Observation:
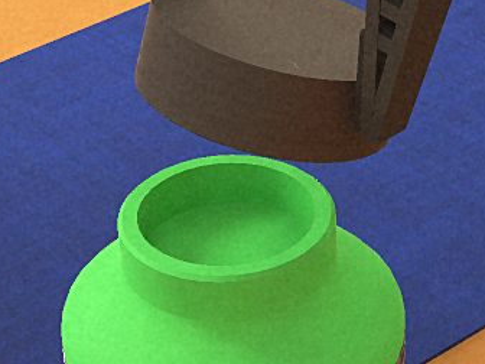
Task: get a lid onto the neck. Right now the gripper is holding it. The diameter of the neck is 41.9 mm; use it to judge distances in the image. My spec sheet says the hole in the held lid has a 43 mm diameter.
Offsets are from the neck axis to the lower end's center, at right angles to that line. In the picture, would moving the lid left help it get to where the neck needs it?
Yes
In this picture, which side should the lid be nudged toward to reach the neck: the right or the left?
It should be nudged toward the left.
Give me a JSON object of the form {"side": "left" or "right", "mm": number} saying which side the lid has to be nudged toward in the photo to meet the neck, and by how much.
{"side": "left", "mm": 8}
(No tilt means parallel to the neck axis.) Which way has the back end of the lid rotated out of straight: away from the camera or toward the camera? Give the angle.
Away from the camera, 8°
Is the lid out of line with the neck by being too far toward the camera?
Yes
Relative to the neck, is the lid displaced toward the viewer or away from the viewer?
Toward the viewer
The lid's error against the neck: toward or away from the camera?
Toward
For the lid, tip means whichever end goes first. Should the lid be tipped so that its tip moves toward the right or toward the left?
Its tip should move toward the right.
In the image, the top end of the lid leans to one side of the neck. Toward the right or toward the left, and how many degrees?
Toward the right, 16°
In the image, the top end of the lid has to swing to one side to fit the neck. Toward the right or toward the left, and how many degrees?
Toward the left, 16°
